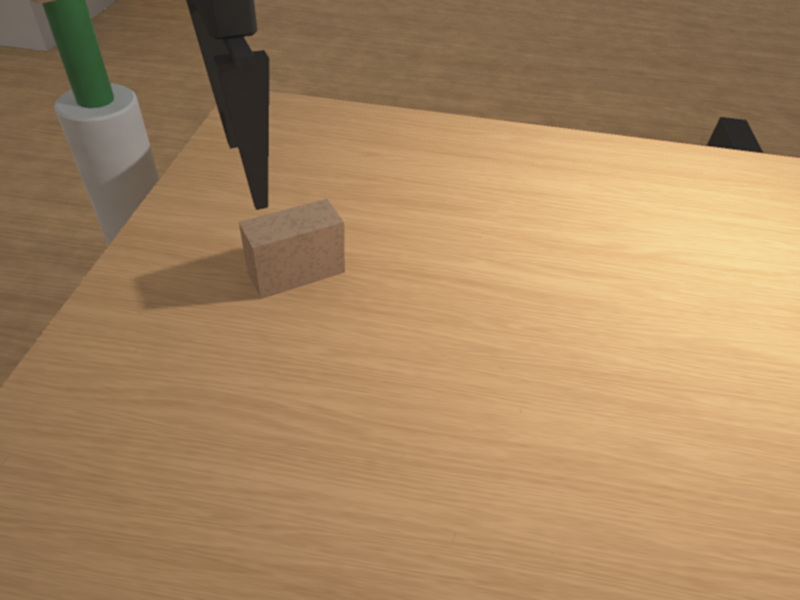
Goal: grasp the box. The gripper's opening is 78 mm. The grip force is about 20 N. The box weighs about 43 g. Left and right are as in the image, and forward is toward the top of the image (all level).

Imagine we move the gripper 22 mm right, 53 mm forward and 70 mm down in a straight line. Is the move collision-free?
No
